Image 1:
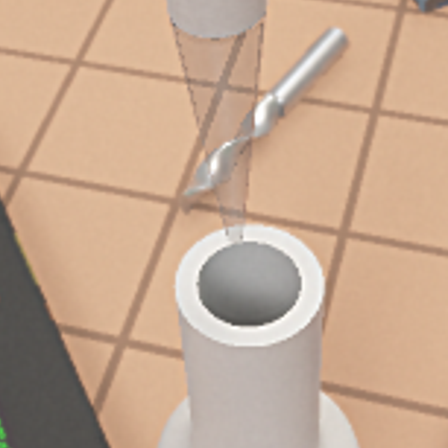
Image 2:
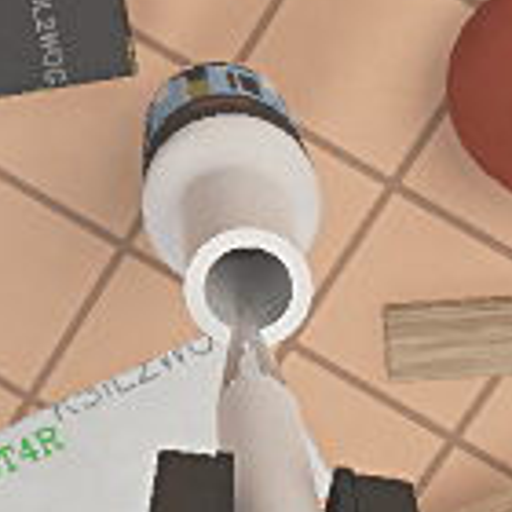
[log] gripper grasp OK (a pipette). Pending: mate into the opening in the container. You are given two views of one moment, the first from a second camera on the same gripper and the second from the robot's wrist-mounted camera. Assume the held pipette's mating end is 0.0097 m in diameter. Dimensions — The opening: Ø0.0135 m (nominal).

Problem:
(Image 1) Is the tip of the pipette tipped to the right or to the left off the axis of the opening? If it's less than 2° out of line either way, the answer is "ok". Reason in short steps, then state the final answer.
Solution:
Tip at (234, 237)
30 mm back along its center line: (221, 62)
If it were straight, that would be at (224, 61)
The difference has a component of 3.0 px to the left
At about 9.58 px/mm, that's 3.0 / 9.58 = 0.3 mm
Its back end leans asin(0.3 / 30) = 1° that way, so its tip points to the right
=> ok

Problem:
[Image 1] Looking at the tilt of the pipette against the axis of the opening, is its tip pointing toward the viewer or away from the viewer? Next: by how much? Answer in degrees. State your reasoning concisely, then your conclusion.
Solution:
If it were straight, the pipette would be seen about 38° from end-on
It's seen about 38° from end-on
Its back end leans 38 - 38 = 0°
=> 0°

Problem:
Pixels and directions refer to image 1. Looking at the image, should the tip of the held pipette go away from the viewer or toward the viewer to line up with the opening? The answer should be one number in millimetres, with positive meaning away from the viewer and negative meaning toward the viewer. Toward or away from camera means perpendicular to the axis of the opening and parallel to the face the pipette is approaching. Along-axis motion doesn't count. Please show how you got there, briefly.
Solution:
Image 1: tip at (234, 237), opening at (249, 283)
Image 2: tip at (242, 309), opening at (248, 289)
Let g be the gap along the axis, d the offset away from image 1's camera, and s the offset to the right in image 1
s ≈ -1.5 mm
In image 1 it looks 5.6 mm out along the axis: 0.58 g + 0.81 d + 0.01 s = 5.6
In image 2 it looks 2.8 mm out along the axis: 0.32 g - 0.86 d + 0.4 s = 2.8
Solving: g = 10.0 mm, d = -0.2 mm
=> 0.2
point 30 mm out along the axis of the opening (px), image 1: (241, 124)
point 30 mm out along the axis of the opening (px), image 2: (262, 361)
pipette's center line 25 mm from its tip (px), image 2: (251, 374)
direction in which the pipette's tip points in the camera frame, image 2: [0.12, -0.17, 0.98]
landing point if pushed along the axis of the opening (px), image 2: (238, 288)
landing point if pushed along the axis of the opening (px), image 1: (237, 285)
